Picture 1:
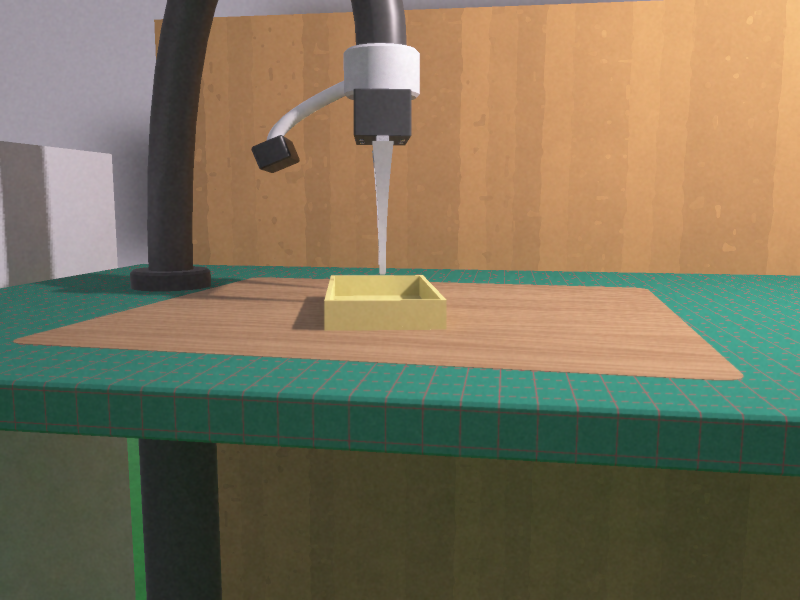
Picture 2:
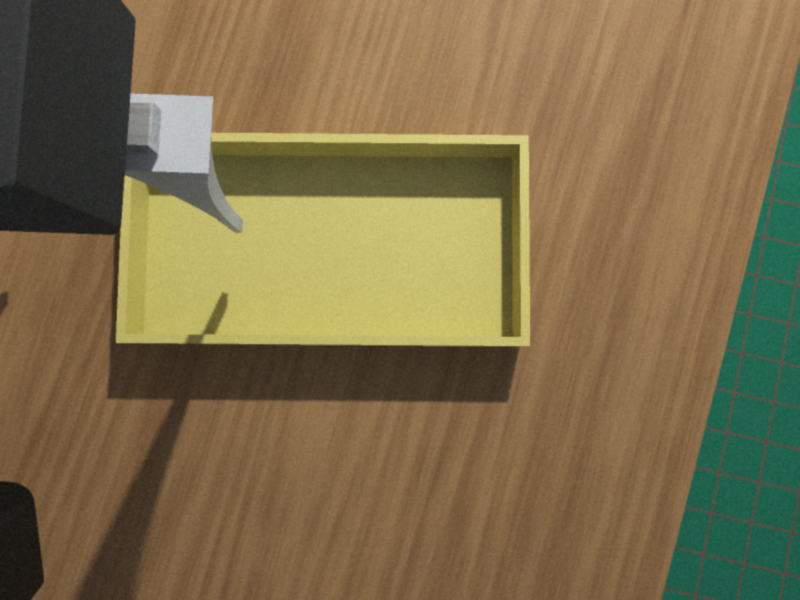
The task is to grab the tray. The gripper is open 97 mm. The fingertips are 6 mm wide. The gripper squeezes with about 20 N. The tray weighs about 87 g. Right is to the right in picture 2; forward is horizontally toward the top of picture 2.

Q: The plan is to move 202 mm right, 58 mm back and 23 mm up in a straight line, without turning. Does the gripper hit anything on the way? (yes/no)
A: no
